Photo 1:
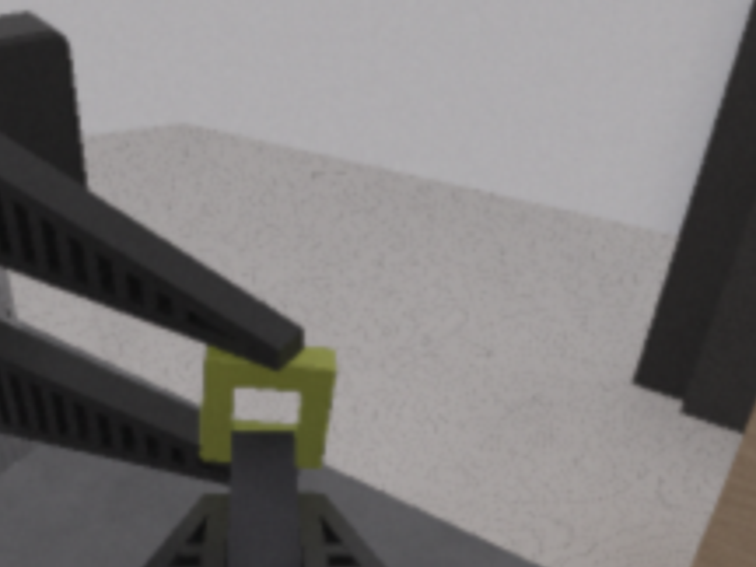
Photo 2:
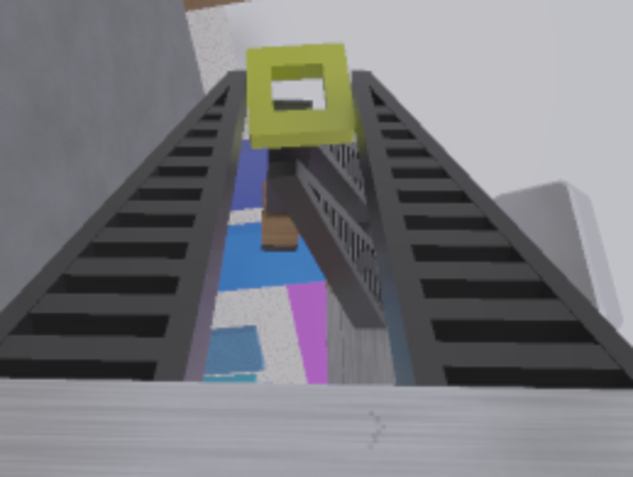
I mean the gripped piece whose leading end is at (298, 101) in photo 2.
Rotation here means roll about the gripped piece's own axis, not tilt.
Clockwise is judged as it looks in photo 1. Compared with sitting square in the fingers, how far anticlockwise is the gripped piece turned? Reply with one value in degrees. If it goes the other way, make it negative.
-4
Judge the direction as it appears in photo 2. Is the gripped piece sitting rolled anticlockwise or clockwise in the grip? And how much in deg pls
anticlockwise, 4 degrees
